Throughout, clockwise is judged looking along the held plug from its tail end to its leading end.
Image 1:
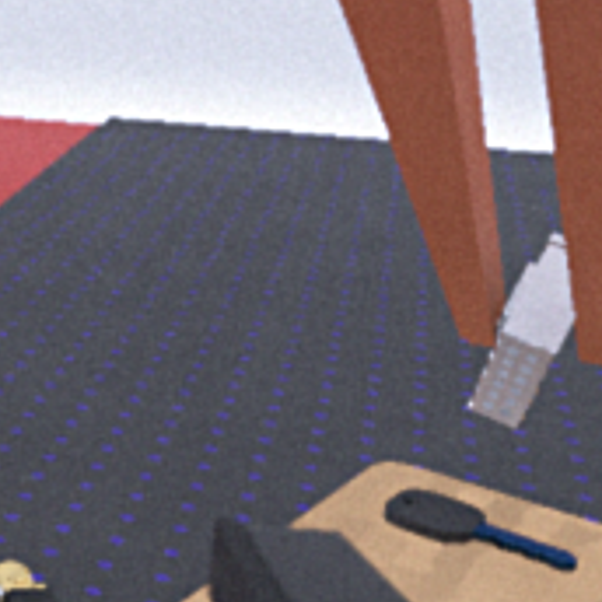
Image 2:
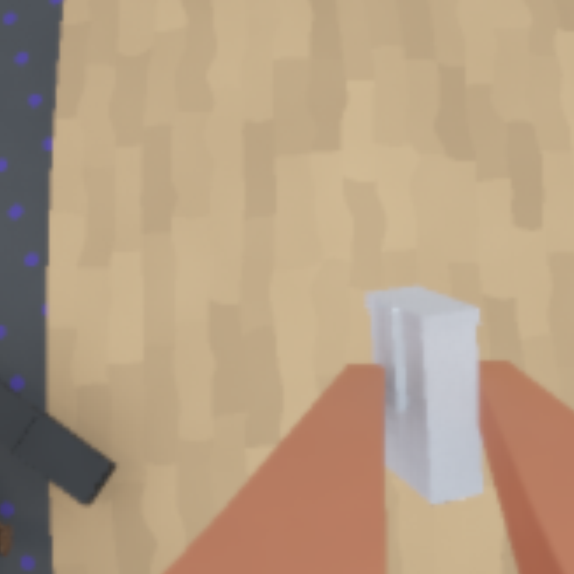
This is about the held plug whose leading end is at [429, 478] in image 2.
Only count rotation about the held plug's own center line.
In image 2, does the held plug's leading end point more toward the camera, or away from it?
Away
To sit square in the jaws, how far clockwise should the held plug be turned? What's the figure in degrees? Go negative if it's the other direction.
+22
